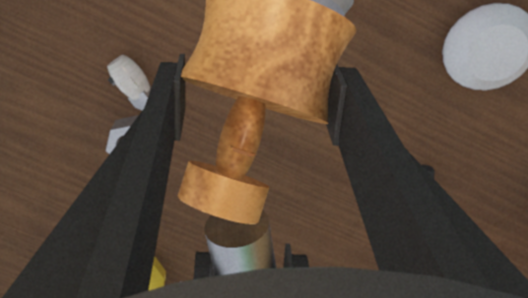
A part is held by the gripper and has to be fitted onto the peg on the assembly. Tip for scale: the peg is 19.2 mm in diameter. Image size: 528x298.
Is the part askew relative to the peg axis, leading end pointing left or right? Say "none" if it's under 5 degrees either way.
Left

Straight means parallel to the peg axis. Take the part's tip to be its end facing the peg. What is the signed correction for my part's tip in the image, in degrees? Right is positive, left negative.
29°

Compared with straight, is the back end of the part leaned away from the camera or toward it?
Away from the camera

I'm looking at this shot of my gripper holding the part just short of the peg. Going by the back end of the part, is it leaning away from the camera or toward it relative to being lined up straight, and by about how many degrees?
Away from the camera, 28°

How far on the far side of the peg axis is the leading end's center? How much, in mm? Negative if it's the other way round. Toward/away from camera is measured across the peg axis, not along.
-4.8
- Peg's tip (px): (236, 224)
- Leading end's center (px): (217, 209)
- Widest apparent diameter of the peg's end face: 65 px
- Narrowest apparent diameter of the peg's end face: 43 px
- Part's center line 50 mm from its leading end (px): (271, 37)
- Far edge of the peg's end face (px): (232, 204)
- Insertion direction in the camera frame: [0.17, 0.88, 0.43]
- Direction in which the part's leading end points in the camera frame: [-0.30, 0.95, -0.05]
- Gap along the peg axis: 10.8 mm
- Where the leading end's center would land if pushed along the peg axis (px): (224, 238)
